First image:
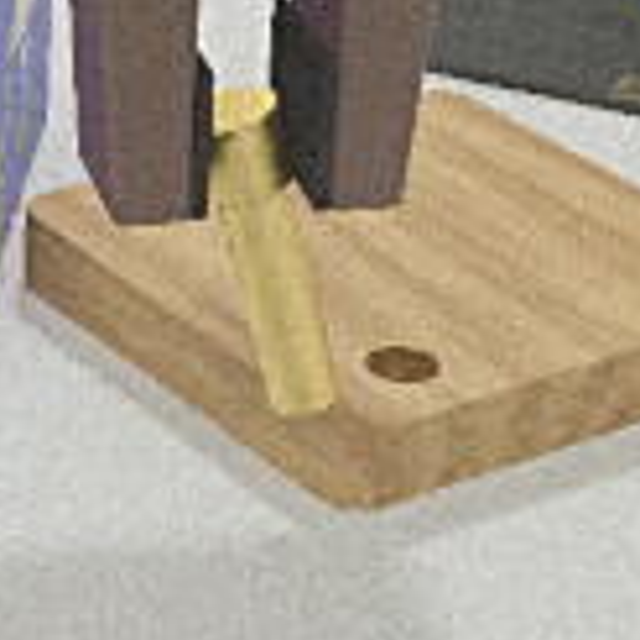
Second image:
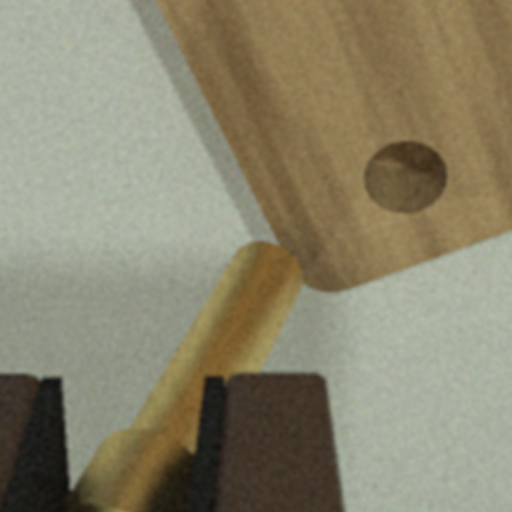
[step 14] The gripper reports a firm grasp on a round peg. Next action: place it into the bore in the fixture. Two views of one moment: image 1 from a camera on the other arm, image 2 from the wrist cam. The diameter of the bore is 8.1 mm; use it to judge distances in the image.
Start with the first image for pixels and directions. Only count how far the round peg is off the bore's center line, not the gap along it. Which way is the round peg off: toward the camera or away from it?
Toward the camera, 12.8 mm.
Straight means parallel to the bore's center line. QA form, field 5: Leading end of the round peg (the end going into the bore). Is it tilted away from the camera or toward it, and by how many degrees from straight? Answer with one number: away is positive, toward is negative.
6.5°
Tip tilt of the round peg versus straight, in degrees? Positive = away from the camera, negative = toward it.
+6.5°
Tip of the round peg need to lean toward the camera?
Yes
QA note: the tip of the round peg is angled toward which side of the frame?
Right
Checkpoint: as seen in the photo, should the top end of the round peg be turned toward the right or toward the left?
right
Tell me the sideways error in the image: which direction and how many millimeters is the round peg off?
Left, 9.6 mm
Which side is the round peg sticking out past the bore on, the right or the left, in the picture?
left
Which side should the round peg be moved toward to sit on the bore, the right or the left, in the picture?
right
